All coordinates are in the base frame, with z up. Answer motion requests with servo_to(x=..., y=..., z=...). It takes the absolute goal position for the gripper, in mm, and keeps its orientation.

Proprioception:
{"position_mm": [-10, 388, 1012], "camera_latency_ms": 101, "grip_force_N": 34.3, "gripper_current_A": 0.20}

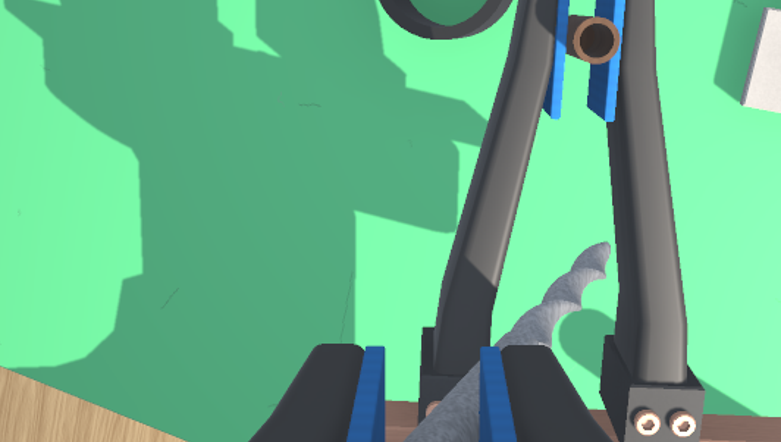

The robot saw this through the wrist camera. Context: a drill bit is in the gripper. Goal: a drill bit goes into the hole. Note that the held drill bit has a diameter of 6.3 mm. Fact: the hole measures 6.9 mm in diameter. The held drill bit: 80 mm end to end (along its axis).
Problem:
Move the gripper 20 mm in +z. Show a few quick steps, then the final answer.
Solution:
Now at [-10, 388, 1012]
Move by [0, 0, 20]
x: -10 + 0 = -10
y: 388 + 0 = 388
z: 1012 + 20 = 1032
Answer: servo_to(x=-10, y=388, z=1032)
